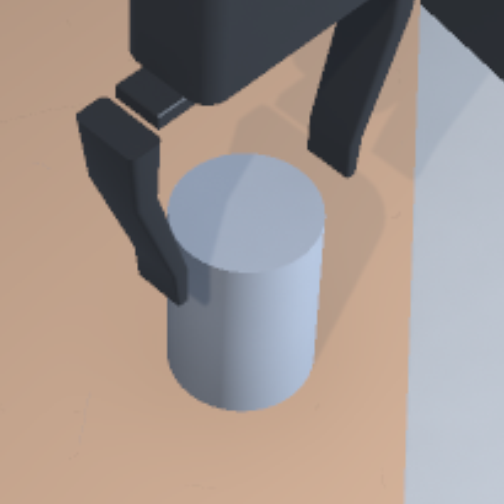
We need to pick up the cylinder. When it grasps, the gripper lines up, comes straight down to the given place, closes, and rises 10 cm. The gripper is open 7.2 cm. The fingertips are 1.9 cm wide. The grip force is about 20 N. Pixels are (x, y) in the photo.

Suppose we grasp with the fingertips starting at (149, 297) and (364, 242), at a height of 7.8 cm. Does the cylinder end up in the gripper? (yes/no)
no
